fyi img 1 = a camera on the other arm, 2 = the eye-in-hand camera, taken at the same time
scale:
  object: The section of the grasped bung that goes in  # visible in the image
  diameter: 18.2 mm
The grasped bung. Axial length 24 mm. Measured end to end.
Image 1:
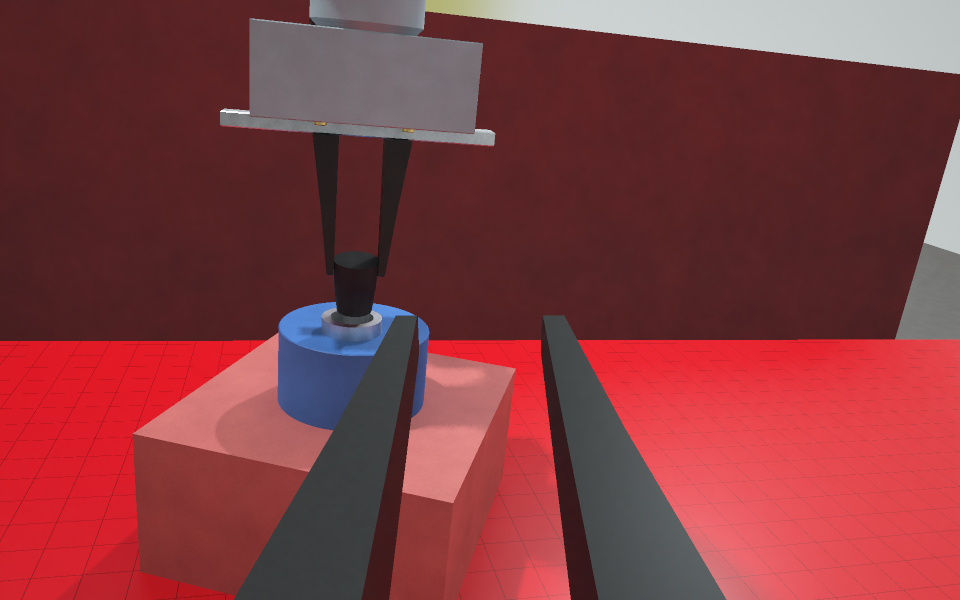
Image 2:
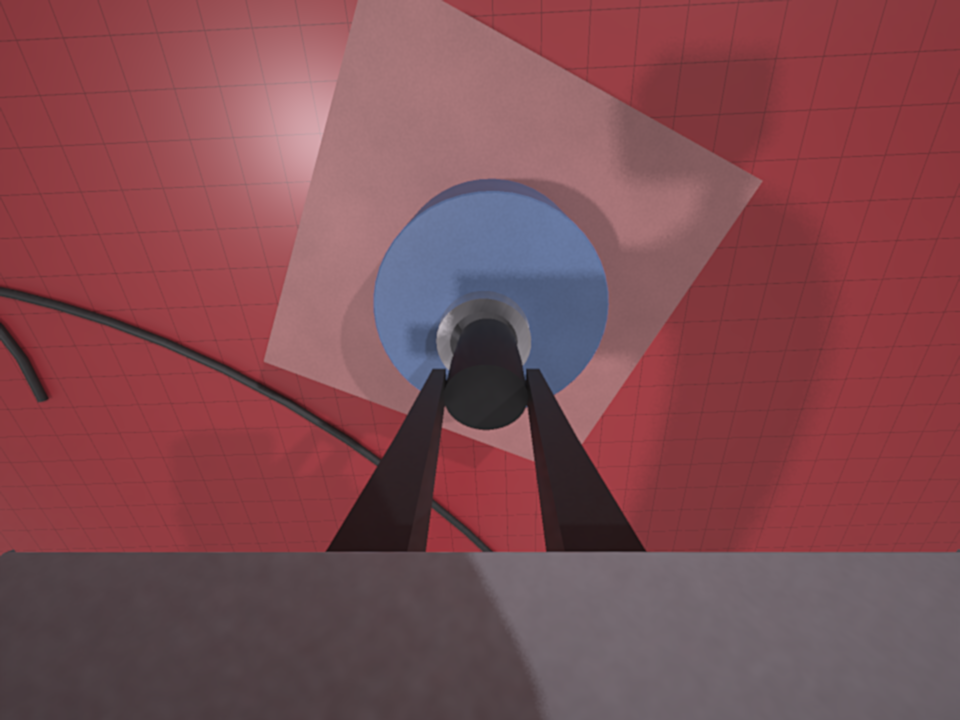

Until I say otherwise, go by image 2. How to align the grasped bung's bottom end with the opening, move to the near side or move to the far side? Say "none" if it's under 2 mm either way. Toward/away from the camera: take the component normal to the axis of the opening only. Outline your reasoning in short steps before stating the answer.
Image 2: leading end at [487, 343], opening at [483, 343]
Image 1: leading end at [354, 309], opening at [352, 316]
Let g be the gap along the axis, d the offset away from image 2's camera, and s the offset to the right in image 2
s ≈ 0.9 mm
In image 2 it looks -0.1 mm out along the axis: 0.42 g + 0.91 d - 0.01 s = -0.1
In image 1 it looks 3.5 mm out along the axis: 0.94 g - 0.35 d + 0.02 s = 3.5
Solving: g = 3.1 mm, d = -1.5 mm
=> none
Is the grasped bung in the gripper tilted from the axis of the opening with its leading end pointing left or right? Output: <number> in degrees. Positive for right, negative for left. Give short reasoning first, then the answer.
Leading end at [487, 343]
20 mm back along its center line: [486, 388]
If it were straight, that would be at [487, 379]
The difference has a component of 1.3 px left
At about 4.28 px/mm, that's 1.3 / 4.28 = 0.3 mm
Its tail end leans asin(0.3 / 20) = 1° that way, so its leading end points right
=> 1
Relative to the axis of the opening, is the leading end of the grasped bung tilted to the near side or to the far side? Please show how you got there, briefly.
Leading end at [487, 343]
20 mm back along its center line: [486, 388]
If it were straight, that would be at [487, 379]
The difference has a component of 9.8 px to the far side
At about 3.71 px/mm, that's 9.8 / 3.71 = 2.6 mm
Its tail end leans asin(2.6 / 20) = 7° that way, so its leading end points to the near side
=> near side
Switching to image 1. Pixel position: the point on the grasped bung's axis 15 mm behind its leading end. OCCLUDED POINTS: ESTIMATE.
[355, 278]
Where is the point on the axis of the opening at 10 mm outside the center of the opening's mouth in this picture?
[353, 295]
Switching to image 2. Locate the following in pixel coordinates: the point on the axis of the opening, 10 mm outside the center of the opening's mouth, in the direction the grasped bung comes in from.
[483, 359]
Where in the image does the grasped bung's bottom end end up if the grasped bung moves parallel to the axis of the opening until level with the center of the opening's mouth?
[487, 338]
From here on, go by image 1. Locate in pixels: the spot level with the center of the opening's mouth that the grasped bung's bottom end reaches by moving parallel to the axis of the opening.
[353, 315]
